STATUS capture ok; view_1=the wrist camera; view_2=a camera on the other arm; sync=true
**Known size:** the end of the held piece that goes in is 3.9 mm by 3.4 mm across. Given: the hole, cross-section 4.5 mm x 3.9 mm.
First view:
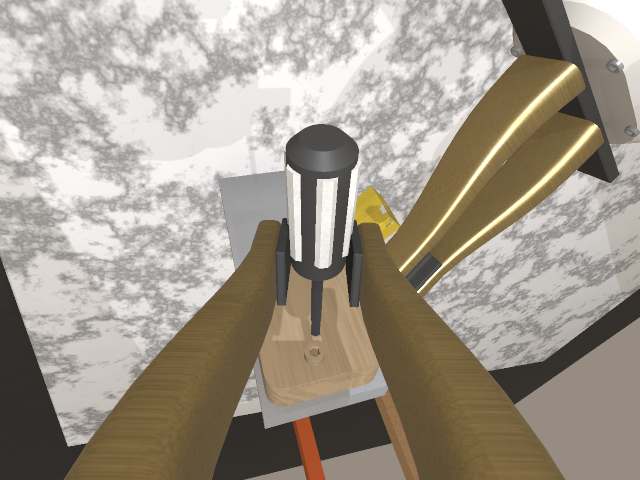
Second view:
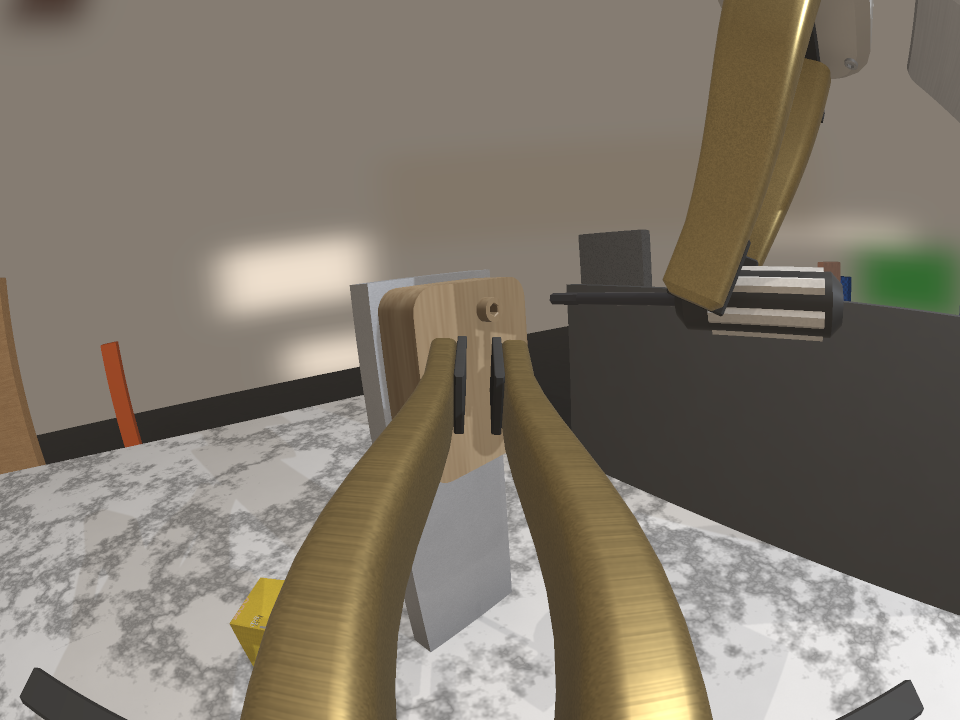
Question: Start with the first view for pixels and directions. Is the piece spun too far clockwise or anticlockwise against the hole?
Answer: clockwise
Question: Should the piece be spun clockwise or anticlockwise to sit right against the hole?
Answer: anticlockwise
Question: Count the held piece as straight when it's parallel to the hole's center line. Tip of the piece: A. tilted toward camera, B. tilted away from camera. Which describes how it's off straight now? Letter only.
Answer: B
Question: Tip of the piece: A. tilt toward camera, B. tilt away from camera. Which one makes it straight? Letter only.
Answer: A
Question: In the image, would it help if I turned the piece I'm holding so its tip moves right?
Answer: No
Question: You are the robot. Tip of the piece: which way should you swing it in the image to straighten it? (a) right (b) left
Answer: b
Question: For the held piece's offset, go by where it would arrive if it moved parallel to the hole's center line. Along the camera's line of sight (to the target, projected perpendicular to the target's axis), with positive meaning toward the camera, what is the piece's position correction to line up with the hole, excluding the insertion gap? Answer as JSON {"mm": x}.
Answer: {"mm": -4.4}
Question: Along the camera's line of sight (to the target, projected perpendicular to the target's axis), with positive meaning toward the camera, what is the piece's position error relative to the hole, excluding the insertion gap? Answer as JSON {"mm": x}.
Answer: {"mm": 4.4}
